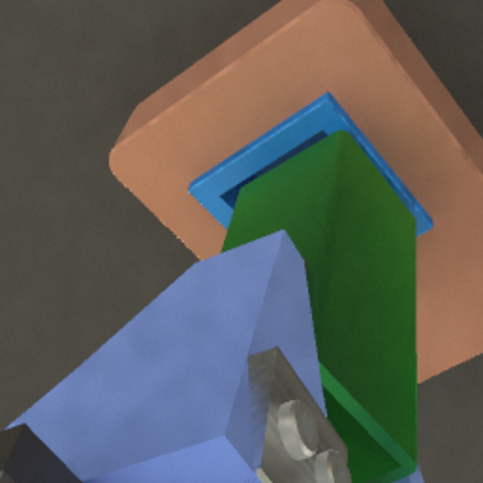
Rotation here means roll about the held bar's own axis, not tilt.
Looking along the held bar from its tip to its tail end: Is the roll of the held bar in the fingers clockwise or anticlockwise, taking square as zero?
Clockwise
